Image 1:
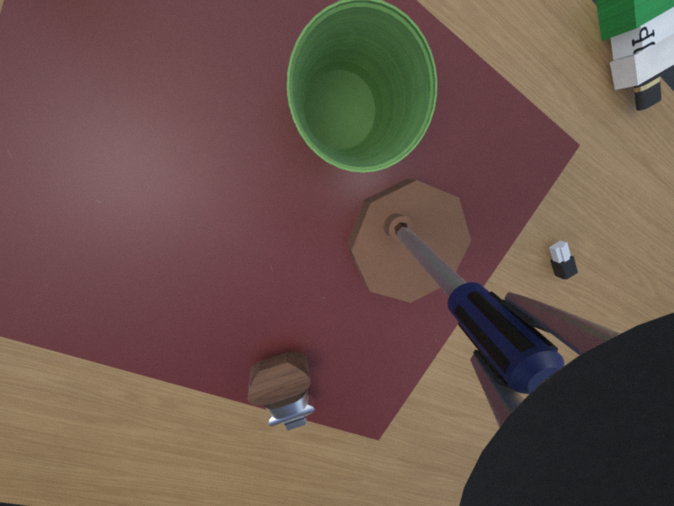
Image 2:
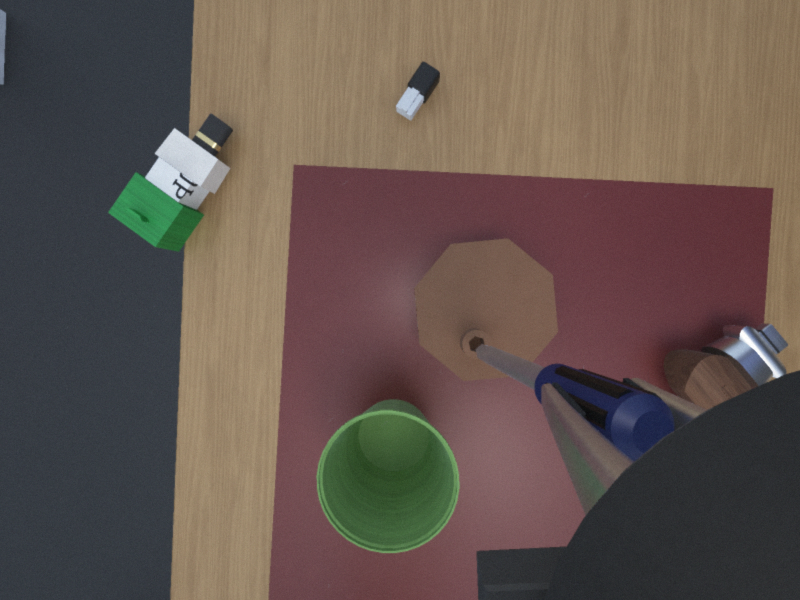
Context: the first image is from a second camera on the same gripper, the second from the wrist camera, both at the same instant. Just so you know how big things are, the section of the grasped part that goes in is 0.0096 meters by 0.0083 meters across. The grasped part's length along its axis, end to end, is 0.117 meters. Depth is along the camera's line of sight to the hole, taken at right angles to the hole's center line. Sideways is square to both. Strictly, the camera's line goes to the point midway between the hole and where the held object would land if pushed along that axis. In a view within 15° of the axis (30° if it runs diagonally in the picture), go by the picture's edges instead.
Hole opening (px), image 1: (401, 228)
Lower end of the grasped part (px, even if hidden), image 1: (403, 233)
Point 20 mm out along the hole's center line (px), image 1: (414, 236)
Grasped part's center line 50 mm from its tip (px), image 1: (437, 269)
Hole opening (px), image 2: (476, 344)
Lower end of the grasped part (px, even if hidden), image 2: (483, 351)
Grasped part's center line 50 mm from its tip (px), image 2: (522, 370)
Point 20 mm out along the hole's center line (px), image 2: (483, 349)
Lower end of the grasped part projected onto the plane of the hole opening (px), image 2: (479, 349)
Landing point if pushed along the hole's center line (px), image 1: (396, 229)

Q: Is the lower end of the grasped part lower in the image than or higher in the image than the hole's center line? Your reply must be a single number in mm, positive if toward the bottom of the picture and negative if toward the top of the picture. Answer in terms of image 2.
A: +2.7

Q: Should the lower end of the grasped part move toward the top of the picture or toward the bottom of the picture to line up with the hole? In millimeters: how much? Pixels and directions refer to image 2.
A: Up, 2.7 mm

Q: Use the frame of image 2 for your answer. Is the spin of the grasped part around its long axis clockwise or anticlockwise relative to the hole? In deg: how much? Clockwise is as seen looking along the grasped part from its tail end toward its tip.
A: Anticlockwise, 1°

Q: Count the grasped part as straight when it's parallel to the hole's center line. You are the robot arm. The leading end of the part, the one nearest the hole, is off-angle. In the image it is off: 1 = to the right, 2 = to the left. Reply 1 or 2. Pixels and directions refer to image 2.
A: 2

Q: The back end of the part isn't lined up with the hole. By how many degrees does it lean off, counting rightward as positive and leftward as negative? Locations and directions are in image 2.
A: +7°

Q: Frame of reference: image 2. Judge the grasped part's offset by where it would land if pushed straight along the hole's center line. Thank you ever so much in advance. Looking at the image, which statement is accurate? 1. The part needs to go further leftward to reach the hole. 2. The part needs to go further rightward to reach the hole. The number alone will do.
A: 1

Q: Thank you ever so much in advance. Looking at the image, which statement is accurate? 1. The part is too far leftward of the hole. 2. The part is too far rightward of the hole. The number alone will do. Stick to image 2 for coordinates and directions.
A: 2
